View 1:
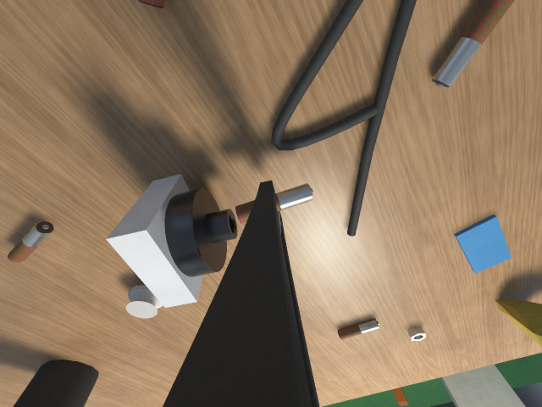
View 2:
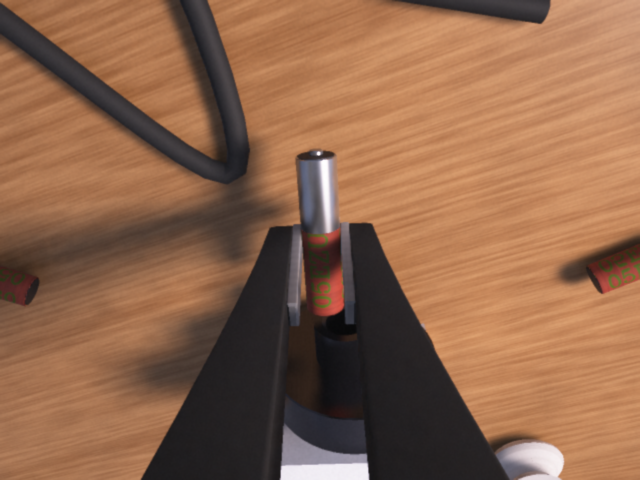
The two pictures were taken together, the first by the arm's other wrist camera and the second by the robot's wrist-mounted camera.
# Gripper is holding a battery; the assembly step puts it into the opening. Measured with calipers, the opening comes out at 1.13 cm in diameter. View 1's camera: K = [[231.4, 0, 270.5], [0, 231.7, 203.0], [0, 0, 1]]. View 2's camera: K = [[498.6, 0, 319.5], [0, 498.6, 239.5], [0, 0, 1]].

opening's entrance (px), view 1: [232, 223]
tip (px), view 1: [238, 215]
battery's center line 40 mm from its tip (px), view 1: [303, 193]
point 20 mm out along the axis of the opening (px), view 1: [265, 216]
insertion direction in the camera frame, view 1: [-0.97, 0.22, 0.09]
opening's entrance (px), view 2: [344, 319]
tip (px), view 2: [325, 307]
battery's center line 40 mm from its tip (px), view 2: [316, 170]
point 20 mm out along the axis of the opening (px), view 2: [343, 262]
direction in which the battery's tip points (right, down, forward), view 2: [0.06, 0.92, 0.39]
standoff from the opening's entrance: 5.1 mm
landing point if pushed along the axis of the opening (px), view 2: [326, 320]
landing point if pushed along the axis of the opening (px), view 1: [229, 216]
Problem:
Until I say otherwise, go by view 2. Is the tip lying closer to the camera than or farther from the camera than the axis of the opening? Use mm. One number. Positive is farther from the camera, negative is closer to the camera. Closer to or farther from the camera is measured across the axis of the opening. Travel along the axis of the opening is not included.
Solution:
-0.3
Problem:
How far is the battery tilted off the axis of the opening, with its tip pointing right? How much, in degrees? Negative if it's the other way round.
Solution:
1
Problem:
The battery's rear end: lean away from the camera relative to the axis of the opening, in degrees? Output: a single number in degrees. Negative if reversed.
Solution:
9
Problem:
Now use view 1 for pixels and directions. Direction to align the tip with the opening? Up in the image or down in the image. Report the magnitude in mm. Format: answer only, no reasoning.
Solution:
down, 4.3 mm
